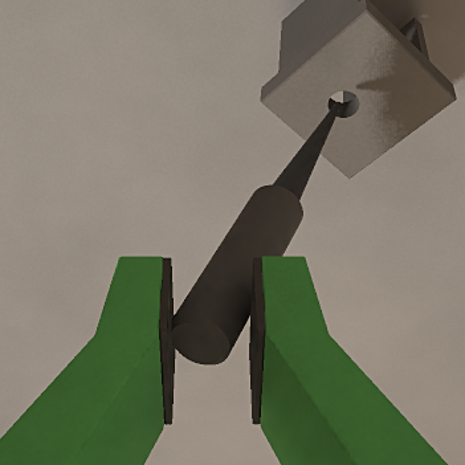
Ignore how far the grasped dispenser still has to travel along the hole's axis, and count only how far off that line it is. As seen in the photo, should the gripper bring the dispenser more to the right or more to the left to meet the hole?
It should bring it more to the right.

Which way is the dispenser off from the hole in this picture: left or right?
left

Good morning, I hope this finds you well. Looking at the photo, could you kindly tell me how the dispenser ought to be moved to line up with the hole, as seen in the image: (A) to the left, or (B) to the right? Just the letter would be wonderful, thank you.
B

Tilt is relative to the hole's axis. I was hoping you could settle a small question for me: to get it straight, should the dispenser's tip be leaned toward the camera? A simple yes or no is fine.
Yes

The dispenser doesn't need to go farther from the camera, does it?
Yes, it does.

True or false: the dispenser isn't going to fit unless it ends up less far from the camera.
False

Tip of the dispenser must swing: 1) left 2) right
1

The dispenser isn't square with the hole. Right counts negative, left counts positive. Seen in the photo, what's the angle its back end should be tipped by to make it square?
-16.8°

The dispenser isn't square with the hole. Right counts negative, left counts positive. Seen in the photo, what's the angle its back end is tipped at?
16.8°
